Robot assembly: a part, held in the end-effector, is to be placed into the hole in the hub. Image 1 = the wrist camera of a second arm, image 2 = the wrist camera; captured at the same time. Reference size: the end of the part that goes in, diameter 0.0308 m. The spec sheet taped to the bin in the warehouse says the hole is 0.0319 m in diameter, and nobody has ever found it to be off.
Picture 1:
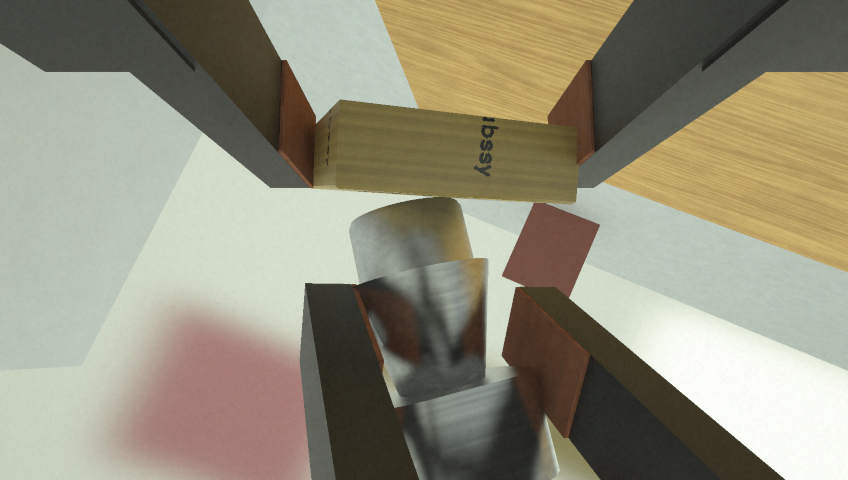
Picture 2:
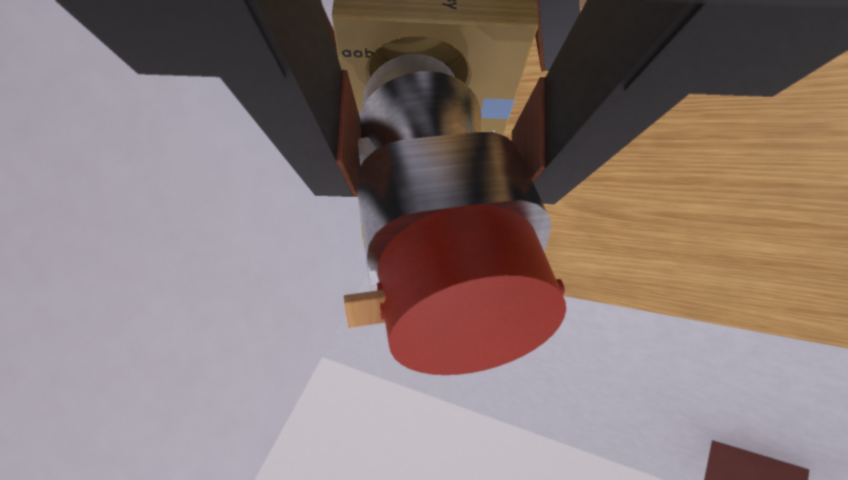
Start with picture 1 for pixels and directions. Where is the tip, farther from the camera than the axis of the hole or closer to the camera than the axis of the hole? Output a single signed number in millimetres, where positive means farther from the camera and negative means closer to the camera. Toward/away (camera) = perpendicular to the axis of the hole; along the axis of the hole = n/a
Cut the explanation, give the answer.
3
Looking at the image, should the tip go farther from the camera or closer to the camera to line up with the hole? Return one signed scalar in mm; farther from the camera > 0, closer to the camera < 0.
-3
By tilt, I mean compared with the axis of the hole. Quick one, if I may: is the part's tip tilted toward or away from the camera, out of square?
Away
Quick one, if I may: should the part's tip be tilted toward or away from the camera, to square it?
Toward
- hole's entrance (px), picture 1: [417, 194]
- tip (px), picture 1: [404, 214]
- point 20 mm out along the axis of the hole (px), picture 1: [412, 270]
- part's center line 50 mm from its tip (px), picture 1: [446, 402]
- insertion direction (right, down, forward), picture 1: [0.06, -1.00, -0.08]
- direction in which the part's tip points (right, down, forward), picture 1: [-0.22, -0.96, 0.17]
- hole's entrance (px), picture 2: [418, 75]
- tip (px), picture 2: [410, 96]
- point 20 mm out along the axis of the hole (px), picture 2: [416, 128]
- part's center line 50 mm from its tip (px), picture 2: [441, 205]
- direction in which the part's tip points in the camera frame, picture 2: [-0.17, -0.74, 0.64]
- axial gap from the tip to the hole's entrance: 6 mm
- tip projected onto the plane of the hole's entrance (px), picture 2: [410, 82]
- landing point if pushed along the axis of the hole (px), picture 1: [405, 194]
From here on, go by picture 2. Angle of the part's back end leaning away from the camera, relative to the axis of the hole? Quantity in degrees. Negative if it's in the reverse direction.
-18
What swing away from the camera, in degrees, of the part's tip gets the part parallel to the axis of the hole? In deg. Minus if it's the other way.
-18
